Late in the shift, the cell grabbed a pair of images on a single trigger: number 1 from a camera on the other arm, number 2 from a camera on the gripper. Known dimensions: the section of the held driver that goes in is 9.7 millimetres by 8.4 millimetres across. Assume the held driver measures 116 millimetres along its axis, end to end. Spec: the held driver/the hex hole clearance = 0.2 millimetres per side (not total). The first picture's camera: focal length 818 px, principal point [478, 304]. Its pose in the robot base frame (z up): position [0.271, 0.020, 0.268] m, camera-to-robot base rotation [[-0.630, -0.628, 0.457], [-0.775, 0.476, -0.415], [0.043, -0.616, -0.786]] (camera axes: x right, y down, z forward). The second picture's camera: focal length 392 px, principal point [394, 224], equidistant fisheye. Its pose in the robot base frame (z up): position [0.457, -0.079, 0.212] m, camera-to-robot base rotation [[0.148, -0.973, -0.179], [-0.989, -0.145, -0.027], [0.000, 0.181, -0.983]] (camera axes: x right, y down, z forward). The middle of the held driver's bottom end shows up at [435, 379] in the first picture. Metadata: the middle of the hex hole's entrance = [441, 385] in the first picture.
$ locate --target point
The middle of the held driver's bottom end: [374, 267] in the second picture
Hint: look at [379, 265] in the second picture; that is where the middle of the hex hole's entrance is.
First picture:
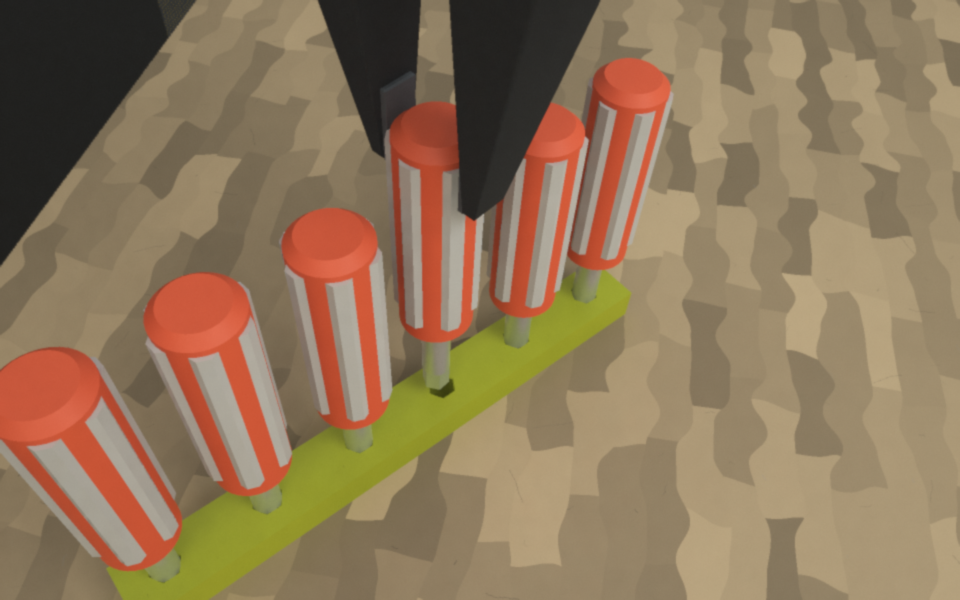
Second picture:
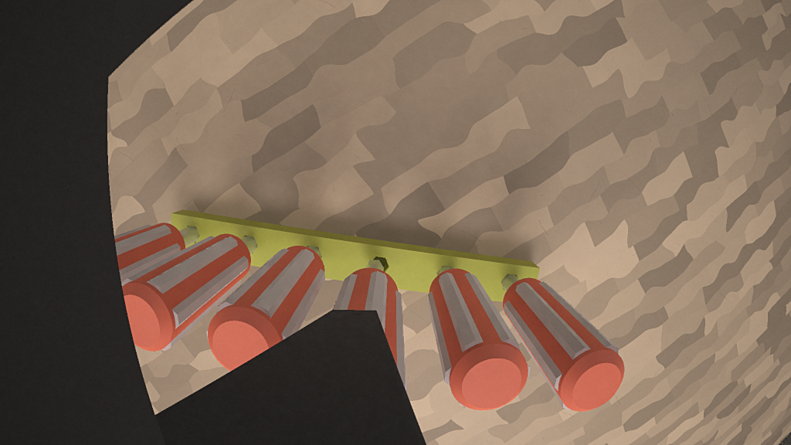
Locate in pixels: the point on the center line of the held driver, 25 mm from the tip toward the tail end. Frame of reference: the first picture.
[436, 339]

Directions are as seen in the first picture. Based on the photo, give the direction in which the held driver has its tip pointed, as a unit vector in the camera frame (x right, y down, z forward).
[-0.04, 0.62, 0.79]

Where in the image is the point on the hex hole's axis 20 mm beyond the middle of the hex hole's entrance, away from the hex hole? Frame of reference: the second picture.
[377, 276]

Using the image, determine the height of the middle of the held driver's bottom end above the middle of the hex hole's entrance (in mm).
6.1

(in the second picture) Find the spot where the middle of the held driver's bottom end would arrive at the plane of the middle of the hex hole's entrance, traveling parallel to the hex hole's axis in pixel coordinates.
[374, 264]

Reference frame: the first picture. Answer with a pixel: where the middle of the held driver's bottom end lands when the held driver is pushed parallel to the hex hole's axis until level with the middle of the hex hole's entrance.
[435, 388]

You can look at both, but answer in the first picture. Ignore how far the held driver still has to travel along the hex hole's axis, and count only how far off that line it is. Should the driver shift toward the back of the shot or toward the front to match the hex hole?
Toward the back

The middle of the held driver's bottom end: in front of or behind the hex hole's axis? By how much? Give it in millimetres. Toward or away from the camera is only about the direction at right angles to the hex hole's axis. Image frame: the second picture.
0.2 mm in front
